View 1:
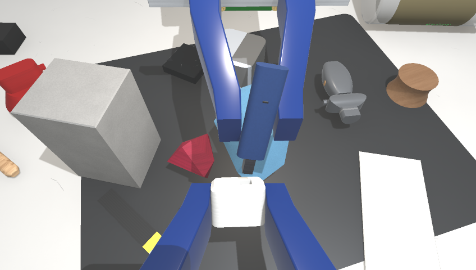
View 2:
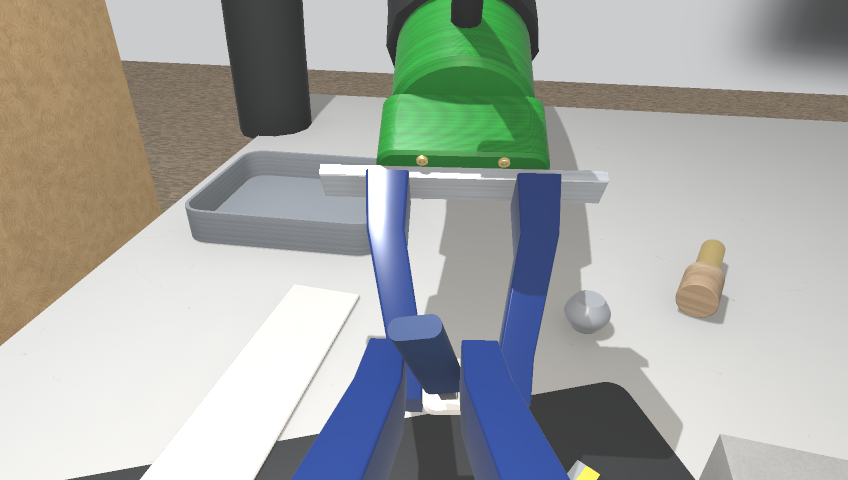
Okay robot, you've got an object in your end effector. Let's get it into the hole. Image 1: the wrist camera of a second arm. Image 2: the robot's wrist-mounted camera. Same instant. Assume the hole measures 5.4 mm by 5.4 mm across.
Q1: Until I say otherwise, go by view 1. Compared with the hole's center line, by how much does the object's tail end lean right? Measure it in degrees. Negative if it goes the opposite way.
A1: +11

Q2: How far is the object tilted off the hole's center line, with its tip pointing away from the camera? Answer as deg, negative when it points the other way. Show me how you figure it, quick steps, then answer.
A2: If it were straight, the object would be seen about 68° from end-on
It's seen about 54° from end-on
Its tail end leans 68 - 54 = 14° closer to the camera, so its tip points farther from the camera
Final answer: +14

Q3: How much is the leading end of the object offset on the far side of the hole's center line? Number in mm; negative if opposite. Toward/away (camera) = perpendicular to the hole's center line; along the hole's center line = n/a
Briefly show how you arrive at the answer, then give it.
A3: Tip at (246, 171), hole at (245, 181)
Gap along the axis ≈ 5.2 mm
Pushed straight in, it lands at (246, 181)
Its miss has a component of 0.4 px farther from the camera
Scale that way ≈ 0.87 px/mm
Offset = 0.4 / 0.87 = 0.5 mm
Final answer: +0.5
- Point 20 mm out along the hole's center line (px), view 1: (245, 140)
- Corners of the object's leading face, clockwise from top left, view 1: (241, 167), (251, 168), (252, 174), (242, 173)
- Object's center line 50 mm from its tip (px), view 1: (272, 67)
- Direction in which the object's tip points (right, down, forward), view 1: [-0.18, 0.86, 0.49]
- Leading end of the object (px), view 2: (448, 392)
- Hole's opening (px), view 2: (449, 390)
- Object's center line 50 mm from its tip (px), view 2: (414, 328)
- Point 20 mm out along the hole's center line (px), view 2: (452, 389)
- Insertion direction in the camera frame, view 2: [0.02, 0.31, 0.95]
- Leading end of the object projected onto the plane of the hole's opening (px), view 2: (448, 392)

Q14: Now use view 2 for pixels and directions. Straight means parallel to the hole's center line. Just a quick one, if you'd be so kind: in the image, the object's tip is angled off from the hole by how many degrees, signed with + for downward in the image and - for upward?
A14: +15°

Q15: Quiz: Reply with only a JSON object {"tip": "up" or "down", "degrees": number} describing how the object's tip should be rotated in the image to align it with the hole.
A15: {"tip": "up", "degrees": 15}
